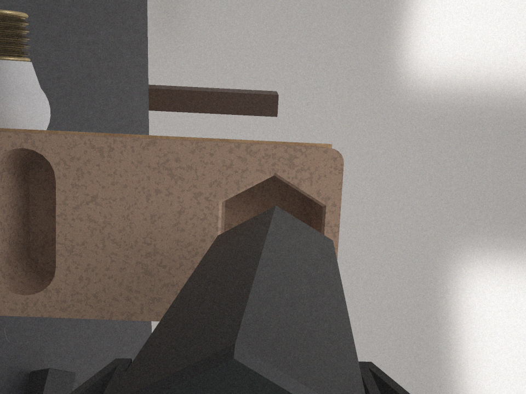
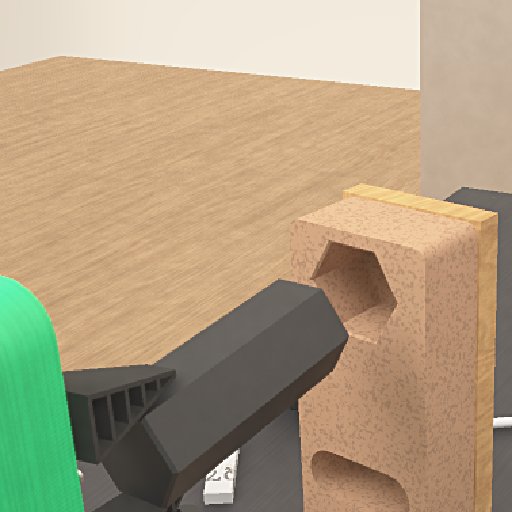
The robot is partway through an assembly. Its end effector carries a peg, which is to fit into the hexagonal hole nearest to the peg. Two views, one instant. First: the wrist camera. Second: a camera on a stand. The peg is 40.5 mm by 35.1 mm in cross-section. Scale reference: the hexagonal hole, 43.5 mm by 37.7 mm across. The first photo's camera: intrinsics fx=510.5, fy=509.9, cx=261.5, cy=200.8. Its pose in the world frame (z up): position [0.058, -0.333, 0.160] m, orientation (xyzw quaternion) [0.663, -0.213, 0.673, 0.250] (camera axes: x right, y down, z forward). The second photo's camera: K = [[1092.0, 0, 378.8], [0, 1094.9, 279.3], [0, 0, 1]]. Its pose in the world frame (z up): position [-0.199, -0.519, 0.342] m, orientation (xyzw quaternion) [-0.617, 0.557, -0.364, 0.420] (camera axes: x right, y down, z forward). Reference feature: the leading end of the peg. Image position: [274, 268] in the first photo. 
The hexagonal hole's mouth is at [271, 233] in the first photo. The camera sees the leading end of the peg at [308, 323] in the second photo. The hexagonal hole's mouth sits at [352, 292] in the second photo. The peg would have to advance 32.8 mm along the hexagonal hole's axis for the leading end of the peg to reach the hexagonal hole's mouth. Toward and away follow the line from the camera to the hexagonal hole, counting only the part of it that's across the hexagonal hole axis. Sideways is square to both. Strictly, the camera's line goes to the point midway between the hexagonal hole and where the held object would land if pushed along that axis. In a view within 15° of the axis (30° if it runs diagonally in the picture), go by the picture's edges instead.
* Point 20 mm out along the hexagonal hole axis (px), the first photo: [273, 245]
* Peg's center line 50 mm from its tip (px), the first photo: [260, 341]
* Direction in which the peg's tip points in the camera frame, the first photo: [0.08, -0.18, 0.98]
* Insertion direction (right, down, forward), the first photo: [-0.02, -0.13, 0.99]
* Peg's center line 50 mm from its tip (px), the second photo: [220, 389]
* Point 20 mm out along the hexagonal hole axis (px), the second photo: [320, 308]
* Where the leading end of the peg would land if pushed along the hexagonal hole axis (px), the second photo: [362, 295]
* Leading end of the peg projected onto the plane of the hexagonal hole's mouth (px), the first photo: [269, 246]
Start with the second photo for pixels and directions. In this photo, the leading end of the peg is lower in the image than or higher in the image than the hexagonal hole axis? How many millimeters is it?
Lower, 2.8 mm
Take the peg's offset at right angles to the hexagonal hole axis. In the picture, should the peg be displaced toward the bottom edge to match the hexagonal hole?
No
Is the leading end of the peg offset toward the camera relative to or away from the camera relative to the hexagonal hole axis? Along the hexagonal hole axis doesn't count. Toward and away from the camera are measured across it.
Toward
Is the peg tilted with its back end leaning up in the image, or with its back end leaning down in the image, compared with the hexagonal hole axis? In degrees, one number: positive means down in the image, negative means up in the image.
7
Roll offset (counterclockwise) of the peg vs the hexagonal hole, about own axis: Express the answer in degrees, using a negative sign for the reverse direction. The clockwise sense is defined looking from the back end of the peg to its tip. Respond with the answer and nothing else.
1
